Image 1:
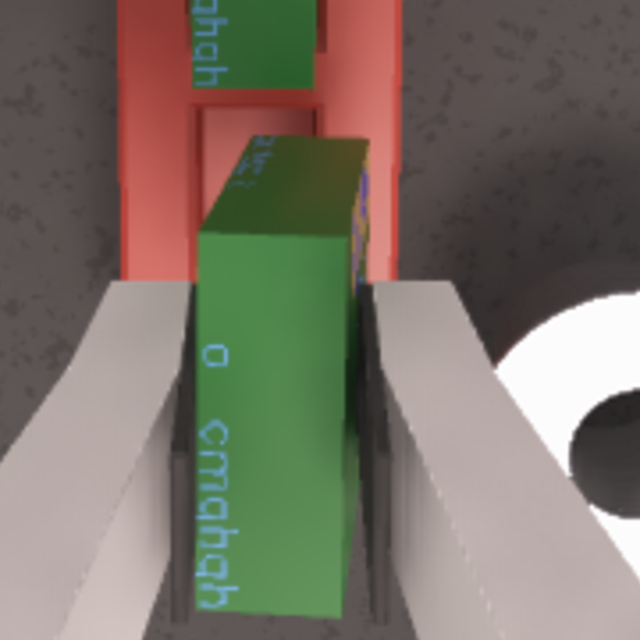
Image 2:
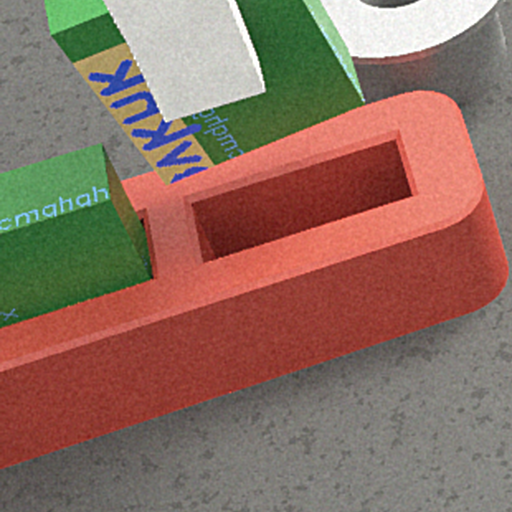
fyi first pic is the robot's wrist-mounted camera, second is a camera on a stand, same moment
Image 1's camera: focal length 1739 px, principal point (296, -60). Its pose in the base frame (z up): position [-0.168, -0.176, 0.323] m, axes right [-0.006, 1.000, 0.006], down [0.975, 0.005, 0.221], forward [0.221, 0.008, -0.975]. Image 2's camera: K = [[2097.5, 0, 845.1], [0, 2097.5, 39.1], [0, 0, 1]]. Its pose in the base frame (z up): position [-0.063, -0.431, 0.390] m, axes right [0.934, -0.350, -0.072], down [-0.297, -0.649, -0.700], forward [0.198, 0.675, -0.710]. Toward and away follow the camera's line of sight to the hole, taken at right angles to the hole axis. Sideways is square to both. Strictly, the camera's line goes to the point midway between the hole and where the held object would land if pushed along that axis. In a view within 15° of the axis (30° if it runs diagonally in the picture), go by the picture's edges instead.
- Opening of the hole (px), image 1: (255, 252)
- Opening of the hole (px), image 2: (300, 195)
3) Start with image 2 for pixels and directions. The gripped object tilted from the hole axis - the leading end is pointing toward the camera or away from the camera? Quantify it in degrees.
Away, 4.9°
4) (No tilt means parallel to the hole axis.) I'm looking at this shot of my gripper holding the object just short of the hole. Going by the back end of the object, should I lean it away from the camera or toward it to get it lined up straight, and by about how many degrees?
Away from the camera, 4.9°
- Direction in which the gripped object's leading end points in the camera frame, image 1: [0.09, -0.09, 0.99]
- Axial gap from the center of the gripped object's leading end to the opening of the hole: 14.4 mm
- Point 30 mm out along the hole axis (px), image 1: (251, 369)
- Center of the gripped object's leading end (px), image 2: (259, 116)
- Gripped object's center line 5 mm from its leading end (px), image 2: (247, 98)
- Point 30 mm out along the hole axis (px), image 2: (250, 71)
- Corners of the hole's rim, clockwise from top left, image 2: (189, 198), (394, 134), (411, 192), (201, 259)
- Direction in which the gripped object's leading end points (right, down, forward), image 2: [0.16, 0.59, 0.79]
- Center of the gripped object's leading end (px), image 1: (309, 287)
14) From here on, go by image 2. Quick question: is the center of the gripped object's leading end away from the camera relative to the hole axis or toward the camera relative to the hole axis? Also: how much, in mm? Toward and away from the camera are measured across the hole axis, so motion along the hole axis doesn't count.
Away, 6.3 mm
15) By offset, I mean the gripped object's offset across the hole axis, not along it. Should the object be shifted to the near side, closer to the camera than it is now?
Yes
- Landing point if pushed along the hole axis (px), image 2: (282, 173)
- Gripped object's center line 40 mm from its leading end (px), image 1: (271, 421)
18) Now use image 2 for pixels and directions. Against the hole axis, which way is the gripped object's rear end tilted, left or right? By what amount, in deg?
Left, 7.8°
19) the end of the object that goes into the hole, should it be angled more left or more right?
left
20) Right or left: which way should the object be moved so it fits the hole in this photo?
right
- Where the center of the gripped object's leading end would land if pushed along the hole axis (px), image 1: (307, 237)
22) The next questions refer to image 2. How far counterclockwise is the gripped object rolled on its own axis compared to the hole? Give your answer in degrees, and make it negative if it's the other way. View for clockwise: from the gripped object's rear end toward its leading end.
0.0
